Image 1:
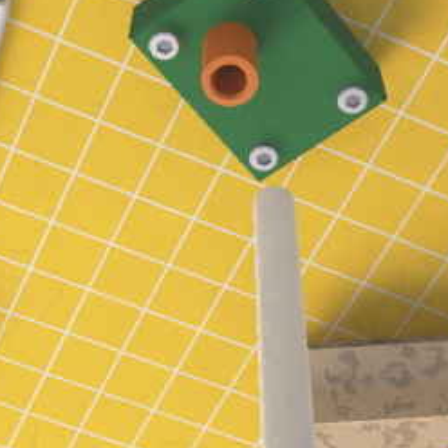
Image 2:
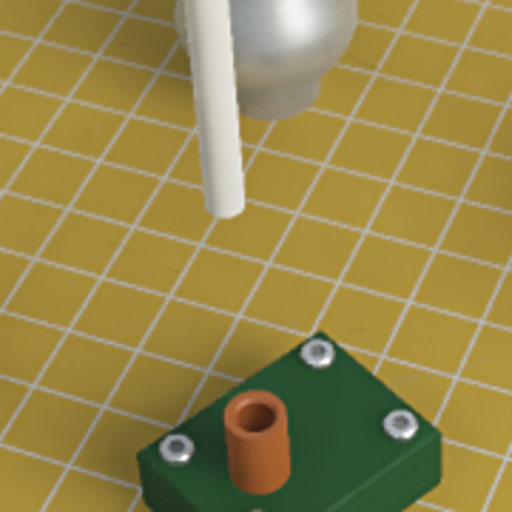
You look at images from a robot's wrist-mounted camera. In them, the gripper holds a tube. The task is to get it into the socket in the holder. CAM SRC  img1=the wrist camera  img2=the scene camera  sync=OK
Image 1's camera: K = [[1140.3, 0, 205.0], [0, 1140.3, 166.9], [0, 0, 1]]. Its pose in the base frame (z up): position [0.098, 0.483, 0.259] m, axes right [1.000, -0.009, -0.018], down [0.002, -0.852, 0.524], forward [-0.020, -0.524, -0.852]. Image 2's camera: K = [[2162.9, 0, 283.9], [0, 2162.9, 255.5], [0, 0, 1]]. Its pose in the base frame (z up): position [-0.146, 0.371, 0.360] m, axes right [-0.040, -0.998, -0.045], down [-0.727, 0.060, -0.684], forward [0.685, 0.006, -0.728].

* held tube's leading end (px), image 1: (274, 203)
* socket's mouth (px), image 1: (229, 81)
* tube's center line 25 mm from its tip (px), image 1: (279, 299)
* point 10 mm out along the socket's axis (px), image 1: (229, 105)
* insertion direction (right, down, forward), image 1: [0.02, -0.52, 0.85]
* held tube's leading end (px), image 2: (225, 203)
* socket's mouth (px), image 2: (255, 414)
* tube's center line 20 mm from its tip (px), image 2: (216, 115)
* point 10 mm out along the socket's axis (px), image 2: (251, 378)
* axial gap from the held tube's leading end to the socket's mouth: 46.8 mm
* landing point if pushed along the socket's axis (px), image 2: (241, 385)
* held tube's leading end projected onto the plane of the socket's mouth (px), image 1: (266, 71)
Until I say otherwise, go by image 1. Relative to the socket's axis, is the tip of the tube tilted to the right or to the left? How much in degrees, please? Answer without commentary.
0°
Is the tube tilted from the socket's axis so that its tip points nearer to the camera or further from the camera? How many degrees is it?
0°
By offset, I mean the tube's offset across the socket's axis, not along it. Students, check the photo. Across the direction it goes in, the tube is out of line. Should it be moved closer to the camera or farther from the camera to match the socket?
Farther
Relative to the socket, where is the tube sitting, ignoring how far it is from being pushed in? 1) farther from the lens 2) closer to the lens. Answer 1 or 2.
2
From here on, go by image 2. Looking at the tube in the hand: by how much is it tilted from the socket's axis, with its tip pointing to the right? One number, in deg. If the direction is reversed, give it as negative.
0
